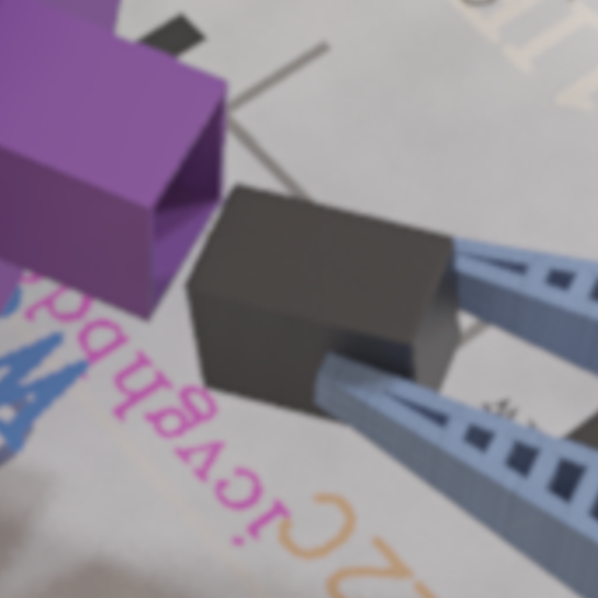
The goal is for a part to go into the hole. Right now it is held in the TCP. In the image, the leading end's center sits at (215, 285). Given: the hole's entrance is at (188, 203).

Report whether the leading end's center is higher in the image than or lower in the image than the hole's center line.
lower

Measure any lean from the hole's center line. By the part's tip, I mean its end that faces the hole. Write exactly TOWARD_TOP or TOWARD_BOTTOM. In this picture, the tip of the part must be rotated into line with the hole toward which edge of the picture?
TOWARD_TOP

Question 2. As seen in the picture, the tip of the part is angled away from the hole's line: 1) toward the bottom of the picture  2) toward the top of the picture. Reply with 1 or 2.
1

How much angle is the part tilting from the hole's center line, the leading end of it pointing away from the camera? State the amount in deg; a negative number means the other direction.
4

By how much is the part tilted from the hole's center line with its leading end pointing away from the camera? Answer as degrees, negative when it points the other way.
4

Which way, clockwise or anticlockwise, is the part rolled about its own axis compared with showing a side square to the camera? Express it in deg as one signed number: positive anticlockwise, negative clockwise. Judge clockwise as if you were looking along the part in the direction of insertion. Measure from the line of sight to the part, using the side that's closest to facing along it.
-33
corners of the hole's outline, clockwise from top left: (223, 94), (219, 200), (153, 309), (154, 206)
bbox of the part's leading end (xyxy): [183, 188, 245, 380]
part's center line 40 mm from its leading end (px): (429, 339)
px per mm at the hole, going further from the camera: 1.4
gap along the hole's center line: 10 mm
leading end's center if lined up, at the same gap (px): (239, 224)
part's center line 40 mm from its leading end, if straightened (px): (421, 372)
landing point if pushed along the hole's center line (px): (164, 263)
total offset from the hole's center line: 11 mm
